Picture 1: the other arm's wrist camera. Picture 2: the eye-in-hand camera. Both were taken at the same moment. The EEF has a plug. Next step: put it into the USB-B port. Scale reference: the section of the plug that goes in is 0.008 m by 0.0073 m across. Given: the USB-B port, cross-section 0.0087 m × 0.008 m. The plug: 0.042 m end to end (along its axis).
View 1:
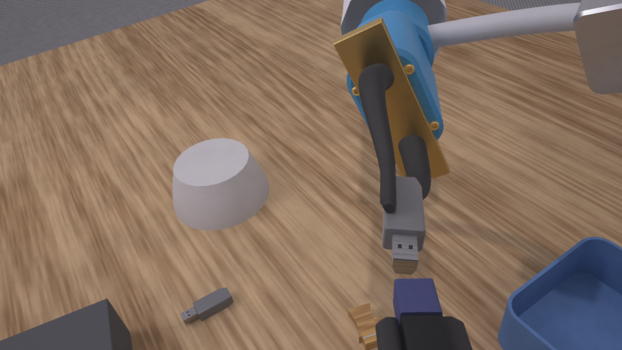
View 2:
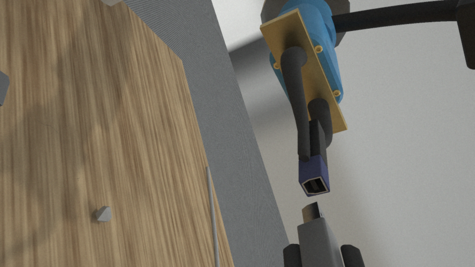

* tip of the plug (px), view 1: (404, 267)
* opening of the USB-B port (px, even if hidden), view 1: (412, 291)
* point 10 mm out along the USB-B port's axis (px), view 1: (407, 269)
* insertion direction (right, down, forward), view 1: [-0.03, 0.50, -0.87]
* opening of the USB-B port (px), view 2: (314, 186)
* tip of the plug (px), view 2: (312, 210)
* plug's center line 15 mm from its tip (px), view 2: (317, 238)
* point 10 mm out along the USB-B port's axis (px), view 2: (315, 204)
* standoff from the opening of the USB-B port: 12.6 mm
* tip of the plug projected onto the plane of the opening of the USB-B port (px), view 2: (311, 187)
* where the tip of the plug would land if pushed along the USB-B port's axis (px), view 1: (410, 295)
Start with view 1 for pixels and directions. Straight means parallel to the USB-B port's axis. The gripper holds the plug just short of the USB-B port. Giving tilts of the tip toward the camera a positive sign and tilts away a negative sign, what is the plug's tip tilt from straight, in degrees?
-7°
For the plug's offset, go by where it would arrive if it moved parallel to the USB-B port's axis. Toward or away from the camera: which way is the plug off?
Away from the camera
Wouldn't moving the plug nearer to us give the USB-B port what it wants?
Yes
